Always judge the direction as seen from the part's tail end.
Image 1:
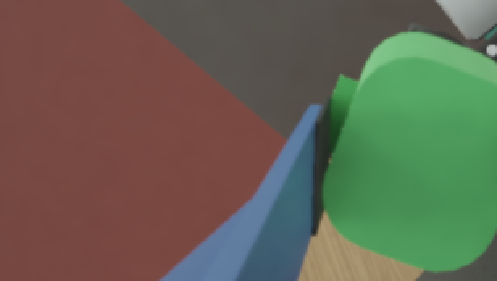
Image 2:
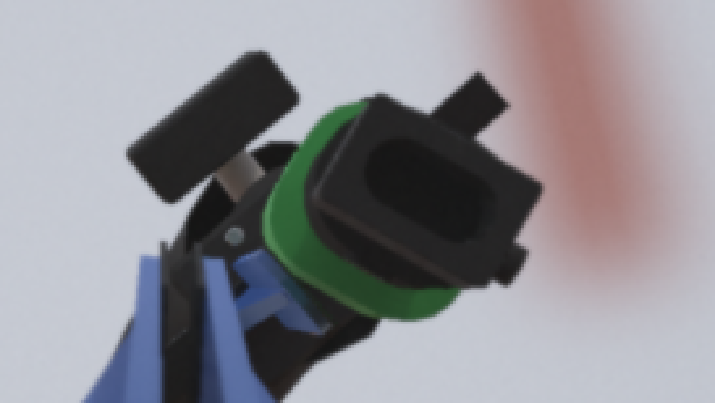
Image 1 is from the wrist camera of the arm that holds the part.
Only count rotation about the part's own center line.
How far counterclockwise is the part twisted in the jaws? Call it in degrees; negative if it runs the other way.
-18.3
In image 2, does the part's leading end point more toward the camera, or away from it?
Toward
